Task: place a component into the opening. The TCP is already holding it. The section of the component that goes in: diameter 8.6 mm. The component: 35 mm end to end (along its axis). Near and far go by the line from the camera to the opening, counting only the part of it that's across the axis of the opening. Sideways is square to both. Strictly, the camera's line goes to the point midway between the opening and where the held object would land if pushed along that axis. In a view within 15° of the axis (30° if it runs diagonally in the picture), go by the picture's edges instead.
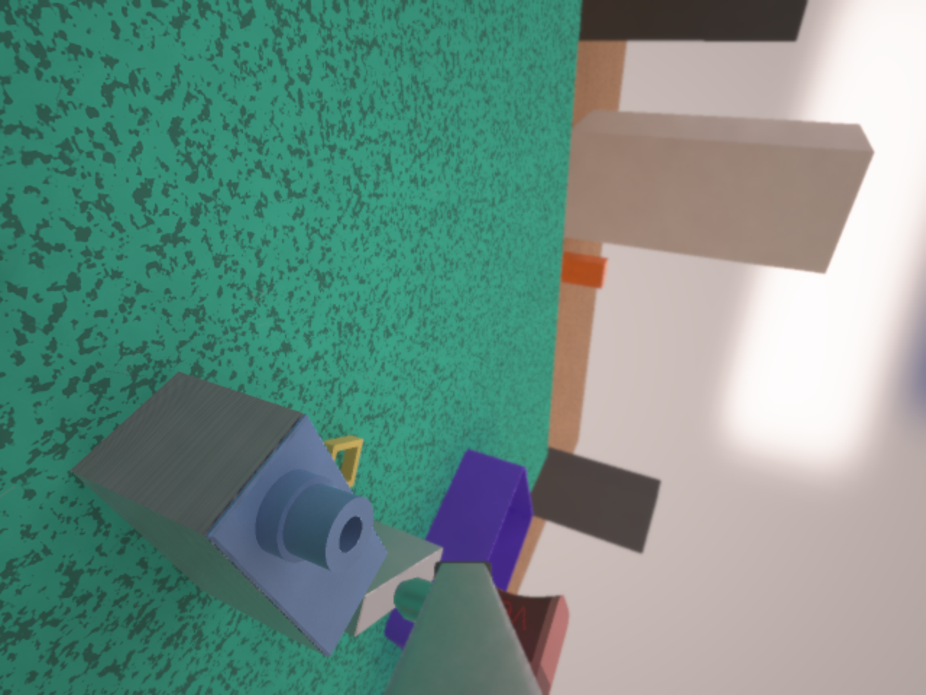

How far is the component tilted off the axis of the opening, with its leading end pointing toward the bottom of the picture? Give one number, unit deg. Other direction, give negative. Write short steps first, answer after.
Leading end at (400, 593)
30 mm back along its center line: (527, 639)
If it were straight, that would be at (528, 647)
The difference has a component of 7.4 px toward the top of the picture
At about 5.7 px/mm, that's 7.4 / 5.7 = 1.3 mm
Its tail end leans asin(1.3 / 30) = 2° that way, so its leading end points toward the bottom of the picture
Answer: +2

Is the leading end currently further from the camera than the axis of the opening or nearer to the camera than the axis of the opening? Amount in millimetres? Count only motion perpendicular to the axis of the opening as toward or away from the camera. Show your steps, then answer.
Leading end at (400, 593), opening at (351, 534)
Gap along the axis ≈ 27.8 mm
Pushed straight in, it lands at (305, 553)
Its miss has a component of 33.8 px nearer to the camera
Scale that way ≈ 2.13 px/mm
Offset = 33.8 / 2.13 = 15.9 mm
Answer: 15.9 mm nearer

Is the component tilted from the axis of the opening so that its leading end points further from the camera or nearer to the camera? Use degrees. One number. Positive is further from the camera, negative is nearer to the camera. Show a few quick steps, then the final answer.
If it were straight, the component would be seen about 65° from end-on
It's seen about 61° from end-on
Its tail end leans 65 - 61 = 4° nearer to the camera, so its leading end points further from the camera
Answer: +4
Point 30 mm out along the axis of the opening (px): (446, 570)
